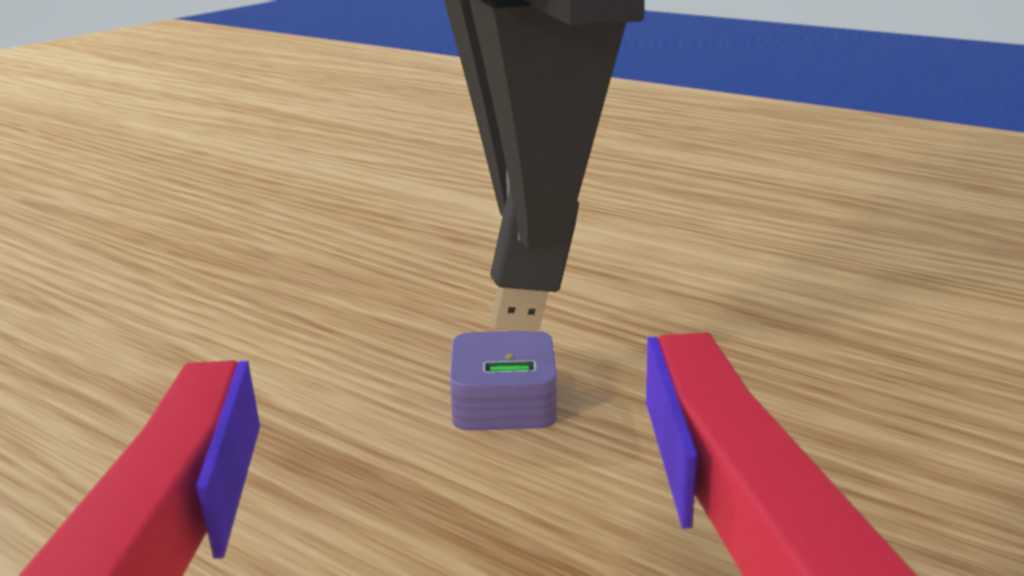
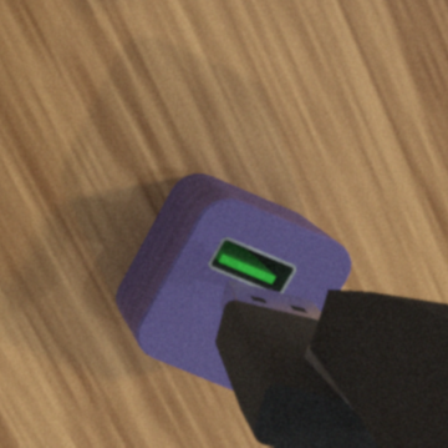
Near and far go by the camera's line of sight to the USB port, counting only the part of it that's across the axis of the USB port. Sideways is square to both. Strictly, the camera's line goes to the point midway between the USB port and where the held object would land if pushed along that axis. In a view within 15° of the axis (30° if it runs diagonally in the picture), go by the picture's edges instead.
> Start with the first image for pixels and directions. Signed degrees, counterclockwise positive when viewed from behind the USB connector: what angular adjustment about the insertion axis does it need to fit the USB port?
-14

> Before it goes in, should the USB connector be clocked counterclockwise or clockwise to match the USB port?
clockwise

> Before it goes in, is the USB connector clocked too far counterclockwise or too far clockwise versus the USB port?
counterclockwise

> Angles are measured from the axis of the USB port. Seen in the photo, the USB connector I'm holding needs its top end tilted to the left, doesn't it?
Yes

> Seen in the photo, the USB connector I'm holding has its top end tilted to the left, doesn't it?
No

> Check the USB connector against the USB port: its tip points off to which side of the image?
Left

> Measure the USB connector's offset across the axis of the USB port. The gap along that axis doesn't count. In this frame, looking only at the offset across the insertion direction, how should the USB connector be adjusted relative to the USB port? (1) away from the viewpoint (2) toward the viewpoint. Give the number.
2

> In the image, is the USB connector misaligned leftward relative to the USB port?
No

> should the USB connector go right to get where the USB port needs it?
no

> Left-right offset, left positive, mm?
-1.5 mm
